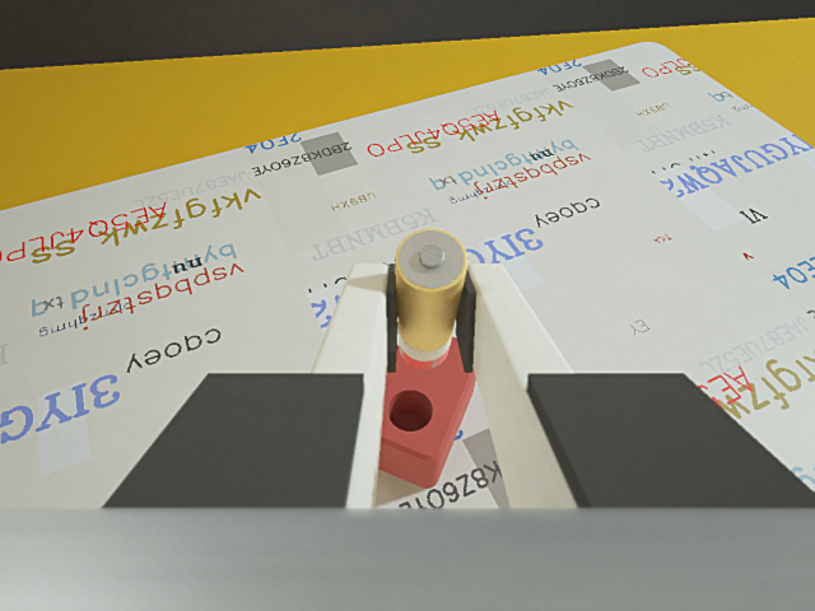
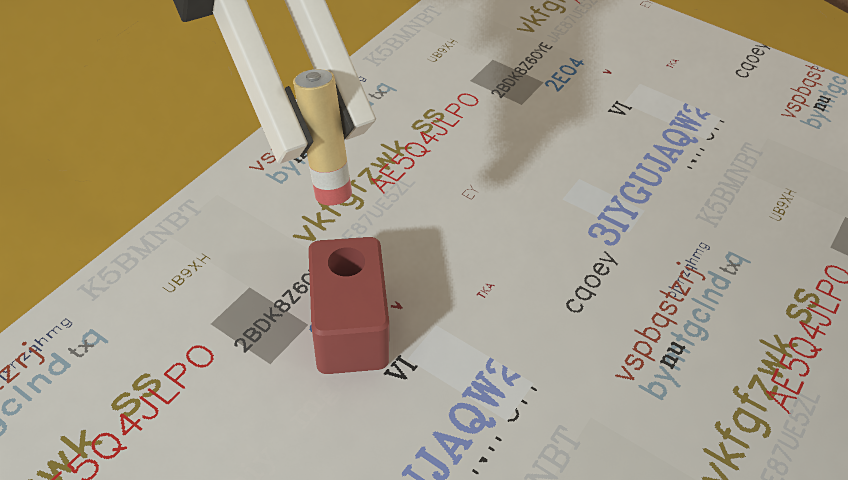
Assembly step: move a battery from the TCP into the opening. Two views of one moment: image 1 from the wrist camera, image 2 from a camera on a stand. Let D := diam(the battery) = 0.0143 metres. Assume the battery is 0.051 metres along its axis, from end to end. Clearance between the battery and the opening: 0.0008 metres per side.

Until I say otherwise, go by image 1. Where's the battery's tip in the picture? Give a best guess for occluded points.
x=424, y=345
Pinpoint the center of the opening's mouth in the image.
x=410, y=410
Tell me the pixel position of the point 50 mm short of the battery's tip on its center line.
x=431, y=258
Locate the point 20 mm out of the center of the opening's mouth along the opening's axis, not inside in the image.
x=410, y=383
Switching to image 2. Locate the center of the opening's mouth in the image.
x=346, y=261
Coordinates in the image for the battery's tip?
x=333, y=194
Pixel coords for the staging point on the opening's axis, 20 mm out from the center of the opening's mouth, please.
x=344, y=230
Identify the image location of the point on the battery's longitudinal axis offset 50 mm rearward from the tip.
x=313, y=78
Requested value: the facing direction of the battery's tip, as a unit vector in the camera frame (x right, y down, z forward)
[0.07, 0.77, 0.63]
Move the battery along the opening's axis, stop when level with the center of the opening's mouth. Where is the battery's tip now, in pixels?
x=338, y=264
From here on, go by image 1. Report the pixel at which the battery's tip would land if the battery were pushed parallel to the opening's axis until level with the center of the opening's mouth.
x=420, y=410
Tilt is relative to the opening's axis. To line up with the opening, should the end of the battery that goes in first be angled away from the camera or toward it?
toward
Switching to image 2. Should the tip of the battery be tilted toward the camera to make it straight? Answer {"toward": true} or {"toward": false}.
{"toward": false}
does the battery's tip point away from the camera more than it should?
no
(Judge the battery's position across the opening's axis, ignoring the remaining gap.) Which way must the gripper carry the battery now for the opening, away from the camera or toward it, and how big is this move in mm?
Away from the camera, 1 mm.
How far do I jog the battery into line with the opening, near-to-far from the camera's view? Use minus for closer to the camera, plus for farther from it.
+1 mm
